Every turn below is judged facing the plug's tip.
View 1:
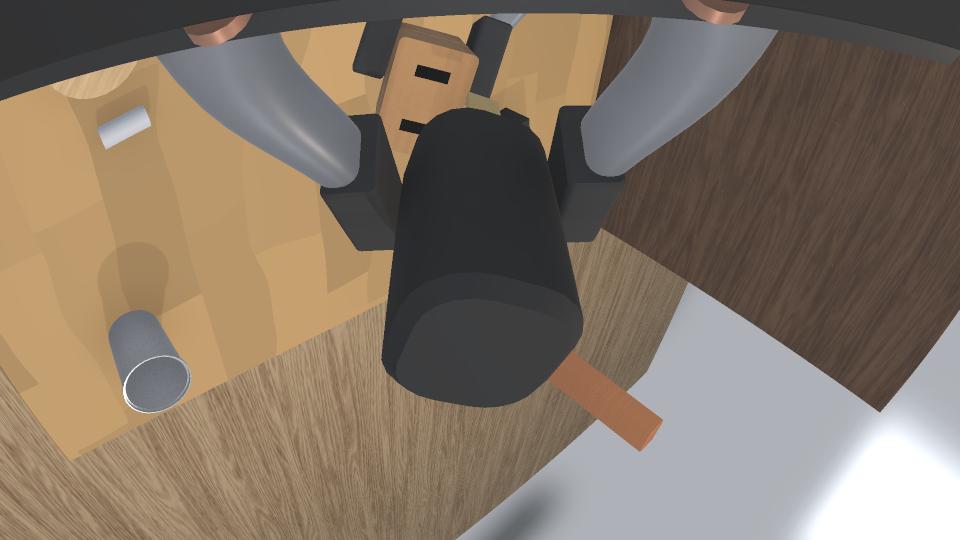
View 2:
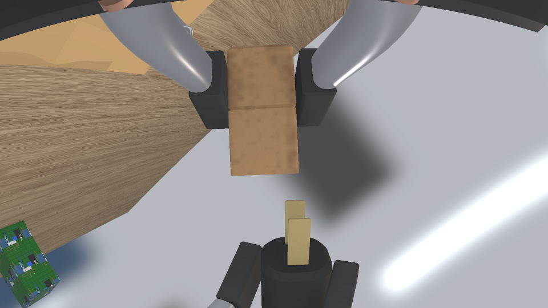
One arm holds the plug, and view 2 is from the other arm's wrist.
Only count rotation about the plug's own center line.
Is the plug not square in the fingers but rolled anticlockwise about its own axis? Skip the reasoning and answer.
Yes
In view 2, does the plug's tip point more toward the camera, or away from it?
Toward
